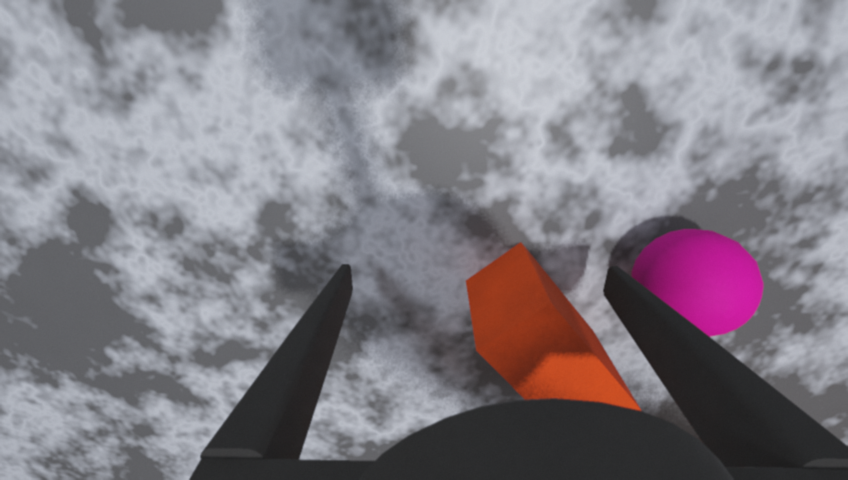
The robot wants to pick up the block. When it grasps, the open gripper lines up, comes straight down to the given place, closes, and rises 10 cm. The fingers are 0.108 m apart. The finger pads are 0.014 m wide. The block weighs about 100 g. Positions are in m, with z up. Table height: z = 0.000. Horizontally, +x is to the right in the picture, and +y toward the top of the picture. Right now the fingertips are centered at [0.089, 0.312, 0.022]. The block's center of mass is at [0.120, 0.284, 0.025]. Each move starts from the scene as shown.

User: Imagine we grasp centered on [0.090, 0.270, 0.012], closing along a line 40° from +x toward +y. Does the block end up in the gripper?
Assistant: Yes

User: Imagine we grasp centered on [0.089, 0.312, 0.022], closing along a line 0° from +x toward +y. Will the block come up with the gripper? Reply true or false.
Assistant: false

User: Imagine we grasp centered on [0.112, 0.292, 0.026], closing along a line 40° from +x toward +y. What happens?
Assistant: It's held firmly, and lifts cleanly.

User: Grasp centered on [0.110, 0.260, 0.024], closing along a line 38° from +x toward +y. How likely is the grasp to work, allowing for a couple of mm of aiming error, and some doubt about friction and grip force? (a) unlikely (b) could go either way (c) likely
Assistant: b

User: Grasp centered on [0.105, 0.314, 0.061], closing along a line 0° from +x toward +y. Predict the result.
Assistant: The fingers miss it, and close on air.

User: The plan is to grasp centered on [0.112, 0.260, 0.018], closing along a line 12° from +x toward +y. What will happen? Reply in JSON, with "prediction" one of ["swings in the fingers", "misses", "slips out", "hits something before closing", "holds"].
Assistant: {"prediction": "holds"}

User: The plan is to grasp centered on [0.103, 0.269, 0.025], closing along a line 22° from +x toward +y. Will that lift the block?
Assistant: Yes

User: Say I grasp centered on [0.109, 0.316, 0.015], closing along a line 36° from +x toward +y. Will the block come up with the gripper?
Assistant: Yes.
